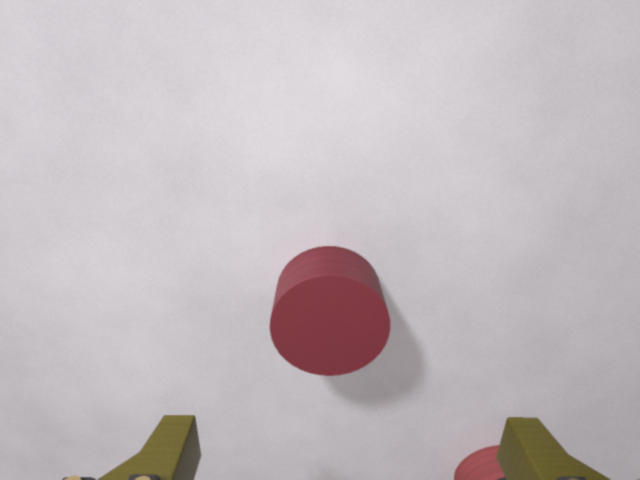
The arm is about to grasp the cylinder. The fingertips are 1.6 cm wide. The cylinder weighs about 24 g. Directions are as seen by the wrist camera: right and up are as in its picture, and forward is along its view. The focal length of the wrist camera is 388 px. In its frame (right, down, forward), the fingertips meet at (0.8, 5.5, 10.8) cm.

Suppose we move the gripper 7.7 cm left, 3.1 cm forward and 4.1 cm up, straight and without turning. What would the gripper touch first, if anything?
The cylinder

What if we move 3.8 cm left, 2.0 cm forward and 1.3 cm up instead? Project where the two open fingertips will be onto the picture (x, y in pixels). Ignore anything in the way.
(102, 366) and (358, 368)

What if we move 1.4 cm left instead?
(147, 436) and (450, 438)

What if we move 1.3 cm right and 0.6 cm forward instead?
(248, 426) and (535, 428)
